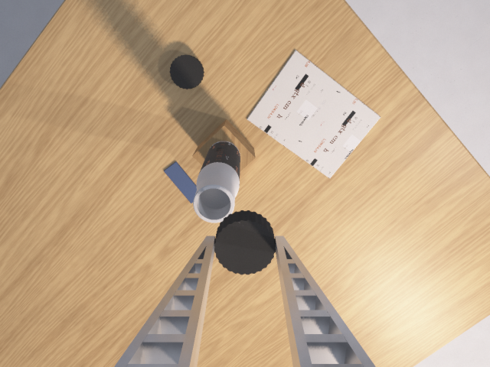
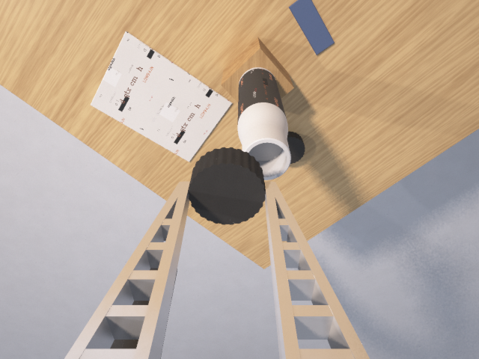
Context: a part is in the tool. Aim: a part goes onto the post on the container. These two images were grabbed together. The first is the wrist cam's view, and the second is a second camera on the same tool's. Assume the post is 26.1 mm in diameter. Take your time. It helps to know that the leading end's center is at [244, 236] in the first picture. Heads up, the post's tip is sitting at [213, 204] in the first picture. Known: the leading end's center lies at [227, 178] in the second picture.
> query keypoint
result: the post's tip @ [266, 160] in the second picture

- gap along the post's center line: 29 mm
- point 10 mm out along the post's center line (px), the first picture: [212, 210]
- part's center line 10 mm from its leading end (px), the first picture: [244, 245]
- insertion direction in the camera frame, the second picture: [0.01, -0.56, 0.83]
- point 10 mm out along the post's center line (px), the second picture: [267, 170]
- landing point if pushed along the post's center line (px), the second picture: [229, 147]
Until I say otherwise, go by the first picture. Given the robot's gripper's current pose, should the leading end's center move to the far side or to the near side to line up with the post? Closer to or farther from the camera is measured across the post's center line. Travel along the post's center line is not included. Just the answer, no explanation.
near side
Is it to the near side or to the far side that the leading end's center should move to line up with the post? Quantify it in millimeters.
near side, 6 mm
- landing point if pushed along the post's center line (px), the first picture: [244, 215]
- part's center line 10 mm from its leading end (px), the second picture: [227, 191]
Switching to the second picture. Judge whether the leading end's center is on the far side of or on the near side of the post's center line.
near side
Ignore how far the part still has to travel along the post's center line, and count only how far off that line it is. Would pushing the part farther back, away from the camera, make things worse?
No
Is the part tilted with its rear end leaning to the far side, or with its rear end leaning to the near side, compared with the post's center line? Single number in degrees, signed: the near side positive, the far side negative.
0
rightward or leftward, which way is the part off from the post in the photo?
leftward
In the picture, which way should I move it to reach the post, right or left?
right
